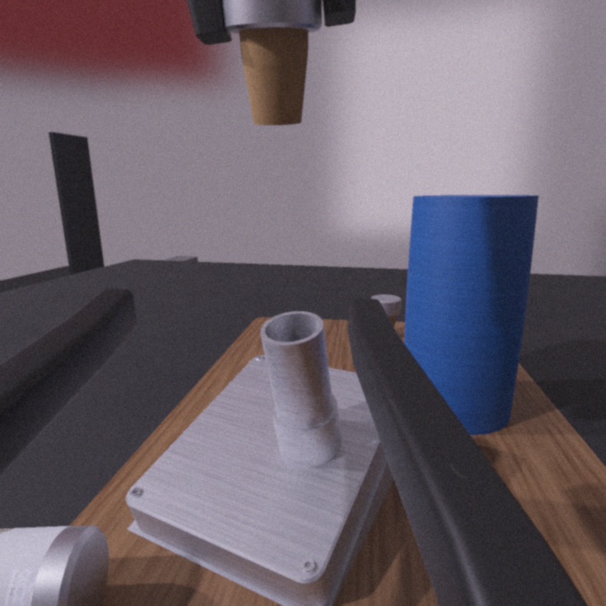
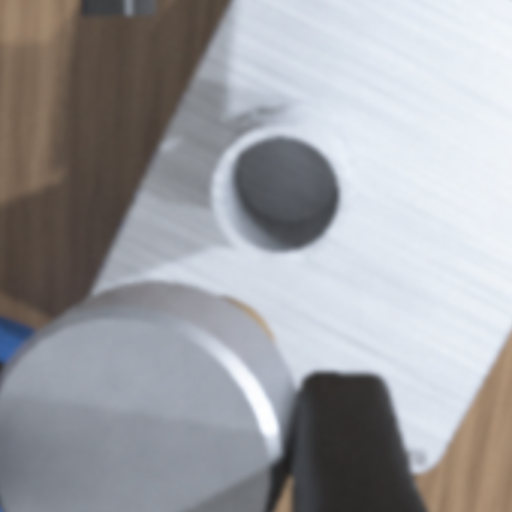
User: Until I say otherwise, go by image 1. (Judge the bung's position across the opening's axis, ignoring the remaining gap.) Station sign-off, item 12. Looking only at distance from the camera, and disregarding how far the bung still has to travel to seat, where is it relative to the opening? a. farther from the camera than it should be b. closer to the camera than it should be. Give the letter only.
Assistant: a
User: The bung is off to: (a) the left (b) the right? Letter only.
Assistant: b
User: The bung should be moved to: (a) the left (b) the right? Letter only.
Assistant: a
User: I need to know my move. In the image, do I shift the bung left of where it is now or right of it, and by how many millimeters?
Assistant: Left of it, 6.2 mm
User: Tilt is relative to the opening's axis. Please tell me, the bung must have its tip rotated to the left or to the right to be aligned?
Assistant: To the right.
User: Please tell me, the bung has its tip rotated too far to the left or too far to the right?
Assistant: Too far to the left.
